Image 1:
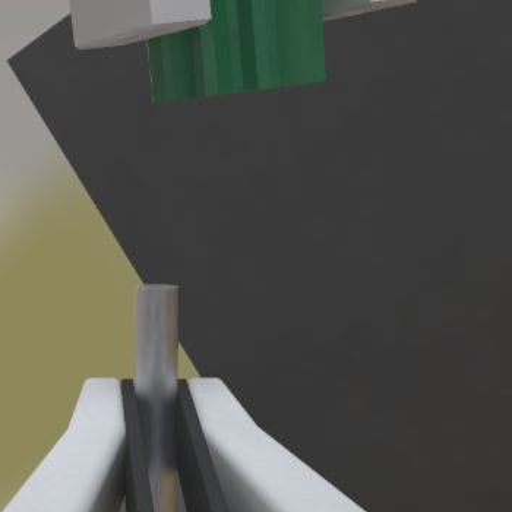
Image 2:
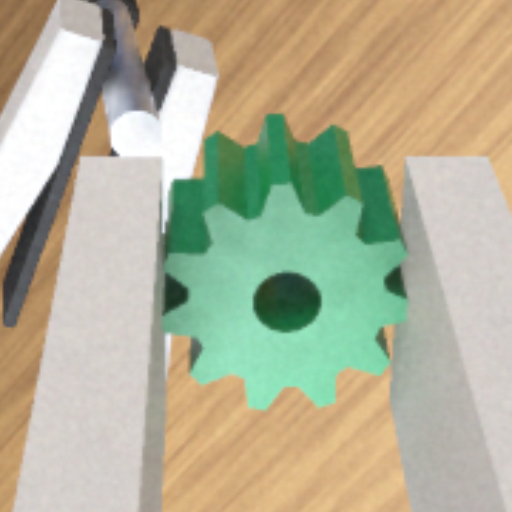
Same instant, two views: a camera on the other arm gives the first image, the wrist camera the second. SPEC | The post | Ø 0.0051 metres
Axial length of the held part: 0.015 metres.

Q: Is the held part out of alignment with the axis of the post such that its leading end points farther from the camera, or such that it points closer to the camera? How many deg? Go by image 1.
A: farther, 4°

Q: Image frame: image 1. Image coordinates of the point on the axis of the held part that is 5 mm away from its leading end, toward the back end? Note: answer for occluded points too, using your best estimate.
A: x=234, y=47

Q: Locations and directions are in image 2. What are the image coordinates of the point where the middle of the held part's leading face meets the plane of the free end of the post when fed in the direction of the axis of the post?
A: x=241, y=128

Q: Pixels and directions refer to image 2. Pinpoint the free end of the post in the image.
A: x=136, y=135

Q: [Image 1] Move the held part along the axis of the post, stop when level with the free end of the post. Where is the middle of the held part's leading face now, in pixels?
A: x=234, y=282

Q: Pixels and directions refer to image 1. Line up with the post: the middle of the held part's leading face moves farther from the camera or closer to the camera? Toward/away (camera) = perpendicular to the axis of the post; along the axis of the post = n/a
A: closer

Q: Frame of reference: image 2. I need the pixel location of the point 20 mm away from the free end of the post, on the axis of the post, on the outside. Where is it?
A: x=156, y=219

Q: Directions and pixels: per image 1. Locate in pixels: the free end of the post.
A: x=156, y=287

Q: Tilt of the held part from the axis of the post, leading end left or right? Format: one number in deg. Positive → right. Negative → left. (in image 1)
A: 6

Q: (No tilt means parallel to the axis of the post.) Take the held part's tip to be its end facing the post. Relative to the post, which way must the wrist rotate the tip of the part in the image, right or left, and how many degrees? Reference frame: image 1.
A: Left, 6 degrees

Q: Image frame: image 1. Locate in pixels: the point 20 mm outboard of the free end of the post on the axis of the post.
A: x=158, y=112

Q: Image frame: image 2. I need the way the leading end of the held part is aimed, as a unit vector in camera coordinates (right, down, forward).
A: [0.00, -0.48, 0.88]

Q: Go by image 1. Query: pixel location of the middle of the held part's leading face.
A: x=238, y=91

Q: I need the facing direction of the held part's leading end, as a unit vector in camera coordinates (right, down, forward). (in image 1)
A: [0.12, 0.96, 0.24]

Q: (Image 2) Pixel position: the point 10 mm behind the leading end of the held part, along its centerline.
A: x=284, y=275

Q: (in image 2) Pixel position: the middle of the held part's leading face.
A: x=279, y=222
